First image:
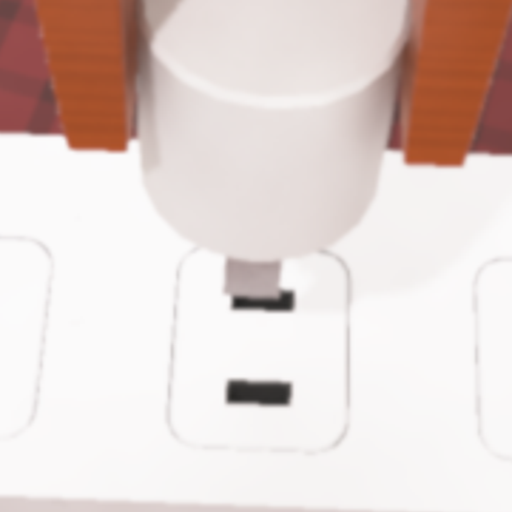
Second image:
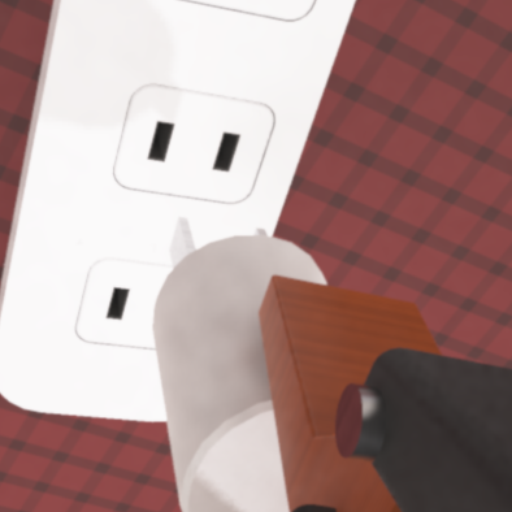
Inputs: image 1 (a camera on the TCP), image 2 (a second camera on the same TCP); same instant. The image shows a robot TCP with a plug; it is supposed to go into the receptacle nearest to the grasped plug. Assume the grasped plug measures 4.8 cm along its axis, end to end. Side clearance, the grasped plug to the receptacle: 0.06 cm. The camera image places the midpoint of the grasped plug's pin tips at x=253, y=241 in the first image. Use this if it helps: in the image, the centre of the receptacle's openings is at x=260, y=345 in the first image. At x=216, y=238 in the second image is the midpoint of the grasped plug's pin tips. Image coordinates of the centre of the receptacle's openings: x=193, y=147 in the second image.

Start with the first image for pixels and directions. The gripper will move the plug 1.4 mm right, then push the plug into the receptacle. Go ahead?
Yes. It's already straight, so go ahead.
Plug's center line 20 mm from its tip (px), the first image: x=261, y=150
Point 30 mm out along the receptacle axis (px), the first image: x=266, y=232
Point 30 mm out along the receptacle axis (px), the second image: x=221, y=239
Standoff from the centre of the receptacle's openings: 27.7 mm
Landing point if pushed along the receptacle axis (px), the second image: x=191, y=153
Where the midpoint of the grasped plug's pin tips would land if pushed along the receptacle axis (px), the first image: x=249, y=344
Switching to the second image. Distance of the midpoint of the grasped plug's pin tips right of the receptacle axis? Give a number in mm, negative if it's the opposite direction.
-0.7
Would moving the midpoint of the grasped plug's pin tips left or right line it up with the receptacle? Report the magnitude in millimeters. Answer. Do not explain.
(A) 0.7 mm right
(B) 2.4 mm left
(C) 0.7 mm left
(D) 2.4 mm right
A
